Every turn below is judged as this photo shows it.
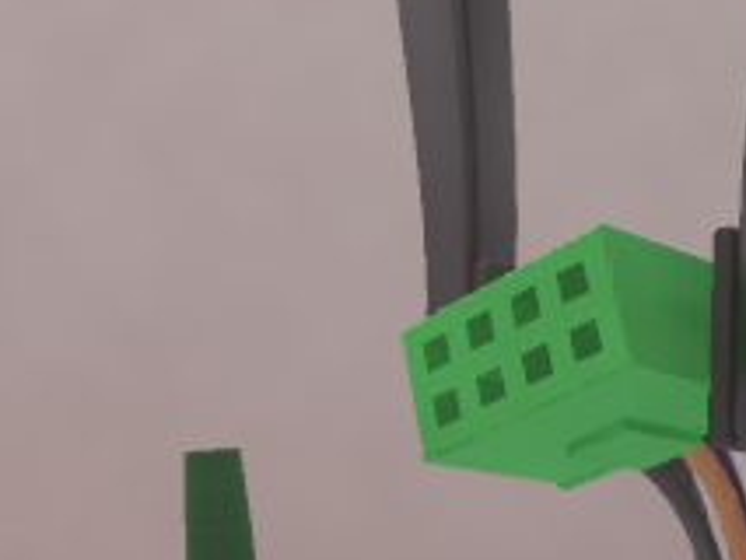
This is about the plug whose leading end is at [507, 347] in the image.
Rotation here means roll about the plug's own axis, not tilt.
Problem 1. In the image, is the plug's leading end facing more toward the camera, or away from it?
Toward
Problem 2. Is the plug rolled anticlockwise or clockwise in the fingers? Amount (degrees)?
Anticlockwise, 18.1°
